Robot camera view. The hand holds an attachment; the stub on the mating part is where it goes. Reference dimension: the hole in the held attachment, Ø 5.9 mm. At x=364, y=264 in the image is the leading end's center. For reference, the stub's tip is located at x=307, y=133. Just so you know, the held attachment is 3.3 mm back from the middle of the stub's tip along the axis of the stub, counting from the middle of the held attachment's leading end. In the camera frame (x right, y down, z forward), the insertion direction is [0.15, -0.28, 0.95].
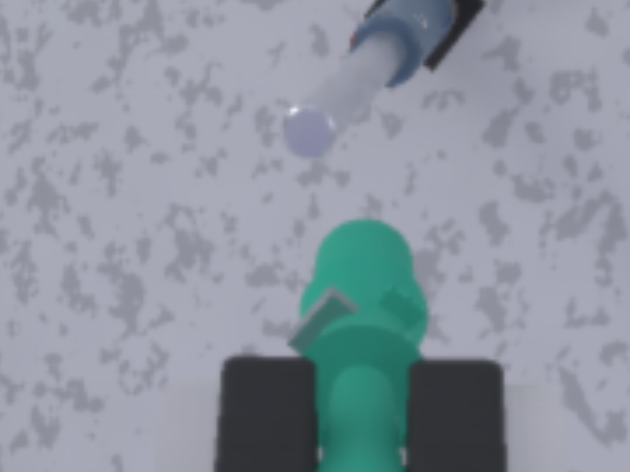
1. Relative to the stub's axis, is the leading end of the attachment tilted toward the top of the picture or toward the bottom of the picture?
Up

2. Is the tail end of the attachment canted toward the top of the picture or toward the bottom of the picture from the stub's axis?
Down

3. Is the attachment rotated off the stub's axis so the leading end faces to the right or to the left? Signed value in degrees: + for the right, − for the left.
-9

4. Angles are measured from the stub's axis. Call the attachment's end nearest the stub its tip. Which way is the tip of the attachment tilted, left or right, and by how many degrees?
Left, 9 degrees

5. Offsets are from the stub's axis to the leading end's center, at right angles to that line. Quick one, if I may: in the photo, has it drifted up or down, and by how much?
Down, 12.0 mm

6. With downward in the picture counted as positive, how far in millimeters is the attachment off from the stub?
+12.0 mm

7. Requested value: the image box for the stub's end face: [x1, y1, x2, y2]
[280, 105, 335, 160]

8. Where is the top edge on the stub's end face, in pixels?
x=307, y=105

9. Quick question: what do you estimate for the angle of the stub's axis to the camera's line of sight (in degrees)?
17 degrees

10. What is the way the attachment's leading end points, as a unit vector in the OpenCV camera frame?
[-0.01, -0.31, 0.95]

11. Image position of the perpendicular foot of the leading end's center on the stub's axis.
x=300, y=140

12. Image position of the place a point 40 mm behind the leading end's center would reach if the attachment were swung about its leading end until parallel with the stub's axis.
x=274, y=416

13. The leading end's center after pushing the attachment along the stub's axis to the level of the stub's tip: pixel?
x=369, y=255
